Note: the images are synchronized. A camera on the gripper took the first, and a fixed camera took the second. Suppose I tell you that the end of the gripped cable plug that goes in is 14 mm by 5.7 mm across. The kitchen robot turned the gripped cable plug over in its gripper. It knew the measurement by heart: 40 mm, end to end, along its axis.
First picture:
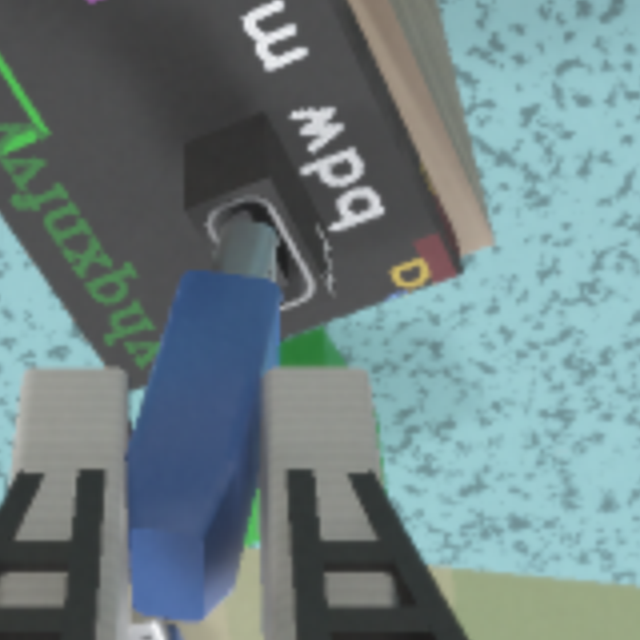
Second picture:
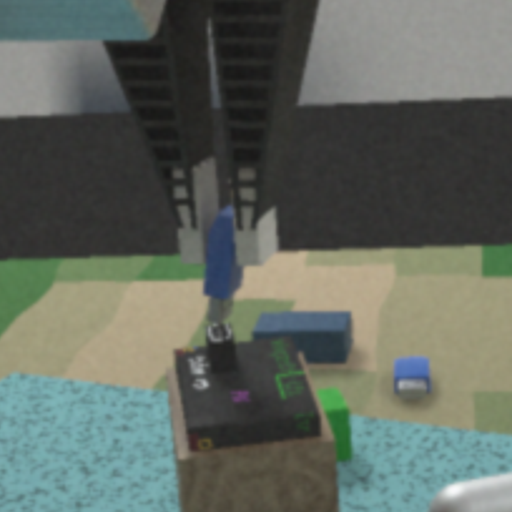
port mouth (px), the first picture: (261, 255)
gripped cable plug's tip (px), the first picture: (248, 274)
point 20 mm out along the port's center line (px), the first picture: (267, 381)
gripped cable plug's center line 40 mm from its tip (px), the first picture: (168, 574)
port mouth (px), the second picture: (219, 332)
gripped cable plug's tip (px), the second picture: (219, 317)
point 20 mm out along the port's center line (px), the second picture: (214, 280)
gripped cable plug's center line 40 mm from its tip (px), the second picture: (231, 212)
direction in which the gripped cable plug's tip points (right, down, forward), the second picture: [-0.13, 0.93, 0.35]
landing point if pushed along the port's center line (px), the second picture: (221, 335)
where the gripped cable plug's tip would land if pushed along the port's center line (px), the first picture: (246, 233)

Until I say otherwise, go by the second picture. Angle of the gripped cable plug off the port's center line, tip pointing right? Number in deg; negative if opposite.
-11

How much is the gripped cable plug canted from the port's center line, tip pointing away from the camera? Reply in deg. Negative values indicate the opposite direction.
+3

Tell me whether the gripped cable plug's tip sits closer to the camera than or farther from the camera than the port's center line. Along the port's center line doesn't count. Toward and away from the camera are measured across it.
closer

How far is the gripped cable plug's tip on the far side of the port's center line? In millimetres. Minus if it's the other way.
-3

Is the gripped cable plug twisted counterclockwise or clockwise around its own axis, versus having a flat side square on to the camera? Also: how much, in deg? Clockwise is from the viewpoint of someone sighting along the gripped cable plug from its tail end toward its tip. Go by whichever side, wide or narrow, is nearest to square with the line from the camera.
Hard to tell from this view: probably between 30° clockwise and 0°. I'd look again from closer, or from another side.

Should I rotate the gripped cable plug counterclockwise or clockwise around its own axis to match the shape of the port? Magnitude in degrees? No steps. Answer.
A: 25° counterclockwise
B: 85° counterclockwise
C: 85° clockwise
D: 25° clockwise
A

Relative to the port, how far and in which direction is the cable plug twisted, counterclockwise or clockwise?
It's twisted 25° clockwise.
